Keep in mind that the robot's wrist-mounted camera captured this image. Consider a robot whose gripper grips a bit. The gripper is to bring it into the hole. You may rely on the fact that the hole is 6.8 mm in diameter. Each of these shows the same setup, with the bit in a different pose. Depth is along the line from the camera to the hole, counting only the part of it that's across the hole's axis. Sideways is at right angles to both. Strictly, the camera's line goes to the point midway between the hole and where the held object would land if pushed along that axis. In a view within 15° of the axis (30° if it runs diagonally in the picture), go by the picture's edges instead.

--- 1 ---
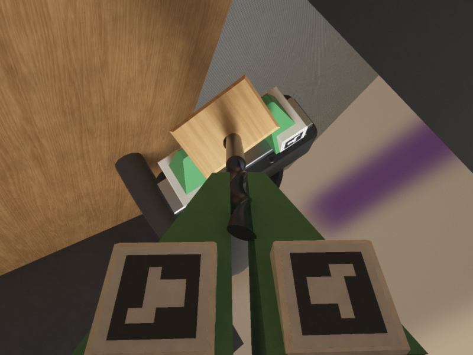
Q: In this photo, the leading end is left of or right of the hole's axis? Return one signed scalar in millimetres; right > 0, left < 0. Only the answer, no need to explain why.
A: 1.1
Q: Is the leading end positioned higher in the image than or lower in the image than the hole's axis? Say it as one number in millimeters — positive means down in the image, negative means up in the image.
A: -1.5
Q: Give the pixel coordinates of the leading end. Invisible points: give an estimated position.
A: [233, 140]
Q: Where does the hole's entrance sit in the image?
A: [231, 142]
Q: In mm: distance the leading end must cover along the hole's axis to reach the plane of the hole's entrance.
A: Unclear from nearly end-on: roughly 0 to 13 mm. A side view would settle it.

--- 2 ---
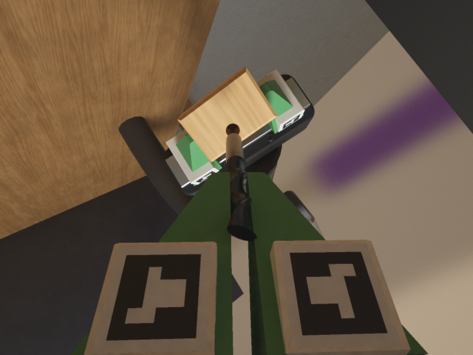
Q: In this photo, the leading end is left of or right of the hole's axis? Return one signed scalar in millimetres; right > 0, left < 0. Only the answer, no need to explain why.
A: 0.0
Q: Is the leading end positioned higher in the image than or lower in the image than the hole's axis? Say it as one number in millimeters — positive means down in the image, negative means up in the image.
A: 0.0
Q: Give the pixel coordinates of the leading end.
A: [233, 140]
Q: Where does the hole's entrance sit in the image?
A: [232, 130]
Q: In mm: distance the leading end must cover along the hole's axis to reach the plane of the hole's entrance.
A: Unclear from nearly end-on: roughly 14 to 29 mm. A side view would settle it.

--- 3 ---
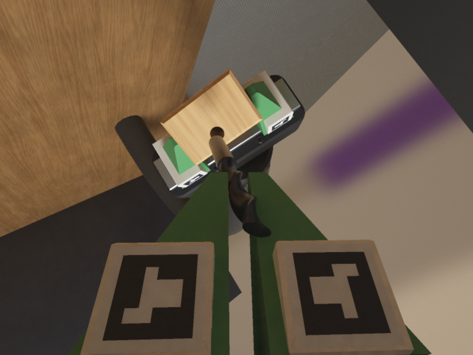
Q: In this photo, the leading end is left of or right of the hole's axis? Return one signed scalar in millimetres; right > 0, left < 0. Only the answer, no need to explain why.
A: 0.1
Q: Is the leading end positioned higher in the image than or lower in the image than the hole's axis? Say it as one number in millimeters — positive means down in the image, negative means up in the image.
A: 0.0
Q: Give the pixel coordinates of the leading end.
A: [216, 142]
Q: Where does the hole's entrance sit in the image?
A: [217, 133]
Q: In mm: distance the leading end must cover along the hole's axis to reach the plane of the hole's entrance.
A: Unclear from nearly end-on: roughly 12 to 26 mm. A side view would settle it.

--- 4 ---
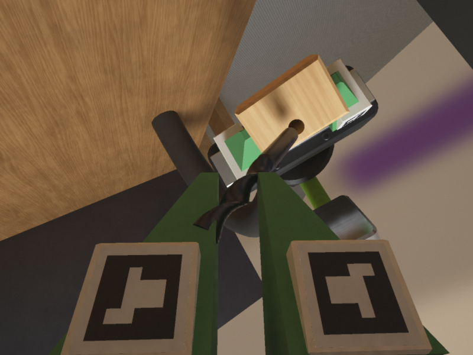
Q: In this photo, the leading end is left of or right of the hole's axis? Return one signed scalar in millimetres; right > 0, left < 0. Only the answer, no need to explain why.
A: -3.4
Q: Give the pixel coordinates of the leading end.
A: [290, 134]
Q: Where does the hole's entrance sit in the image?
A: [296, 127]
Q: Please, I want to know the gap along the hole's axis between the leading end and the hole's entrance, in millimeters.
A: 6.3 mm

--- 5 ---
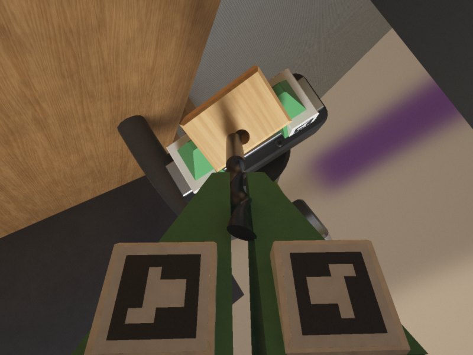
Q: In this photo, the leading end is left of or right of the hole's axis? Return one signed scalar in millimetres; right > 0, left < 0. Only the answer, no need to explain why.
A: -3.5
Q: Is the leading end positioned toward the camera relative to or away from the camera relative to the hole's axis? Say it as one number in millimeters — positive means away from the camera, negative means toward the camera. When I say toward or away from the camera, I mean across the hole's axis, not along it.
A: 0.2
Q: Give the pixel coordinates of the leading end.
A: [233, 140]
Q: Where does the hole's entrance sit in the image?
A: [241, 137]
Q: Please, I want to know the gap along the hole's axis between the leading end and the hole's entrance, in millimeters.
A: 2.1 mm

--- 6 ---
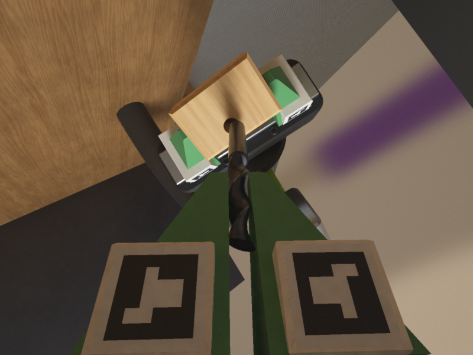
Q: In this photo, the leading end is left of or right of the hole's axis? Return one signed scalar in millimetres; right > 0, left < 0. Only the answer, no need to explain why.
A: 2.2
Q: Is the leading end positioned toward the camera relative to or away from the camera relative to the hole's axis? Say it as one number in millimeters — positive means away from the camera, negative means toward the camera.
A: 0.1
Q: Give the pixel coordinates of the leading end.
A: [237, 127]
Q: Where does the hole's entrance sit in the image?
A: [231, 125]
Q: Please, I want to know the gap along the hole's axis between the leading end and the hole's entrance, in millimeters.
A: 2.6 mm

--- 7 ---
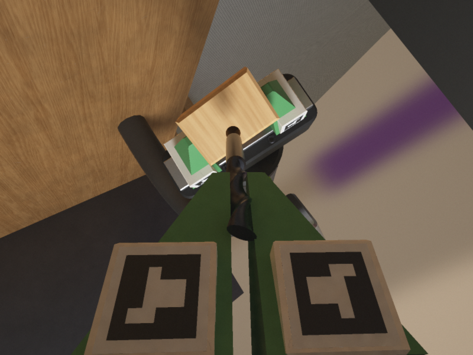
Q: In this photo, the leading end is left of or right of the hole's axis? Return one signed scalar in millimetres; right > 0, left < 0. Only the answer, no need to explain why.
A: 0.0
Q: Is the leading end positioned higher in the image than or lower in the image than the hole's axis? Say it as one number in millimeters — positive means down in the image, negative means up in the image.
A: 0.0
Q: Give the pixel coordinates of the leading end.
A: [233, 140]
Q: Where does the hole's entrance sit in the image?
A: [233, 133]
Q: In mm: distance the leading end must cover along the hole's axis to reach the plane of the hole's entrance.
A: Unclear from nearly end-on: roughly 9 to 22 mm. A side view would settle it.

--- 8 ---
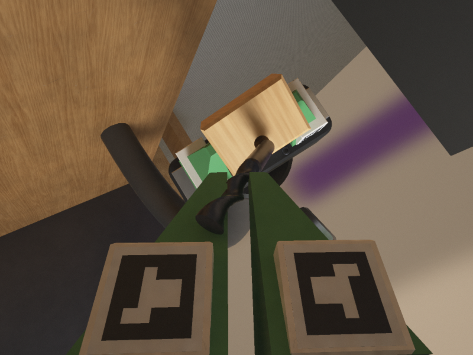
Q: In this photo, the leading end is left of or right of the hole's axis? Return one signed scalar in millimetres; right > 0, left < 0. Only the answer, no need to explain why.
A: 1.5
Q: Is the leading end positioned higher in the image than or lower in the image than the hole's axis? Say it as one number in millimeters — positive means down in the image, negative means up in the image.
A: 0.7
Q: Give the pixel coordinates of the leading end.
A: [267, 146]
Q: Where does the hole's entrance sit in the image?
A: [262, 143]
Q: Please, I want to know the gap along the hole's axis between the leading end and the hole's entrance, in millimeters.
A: 3.6 mm
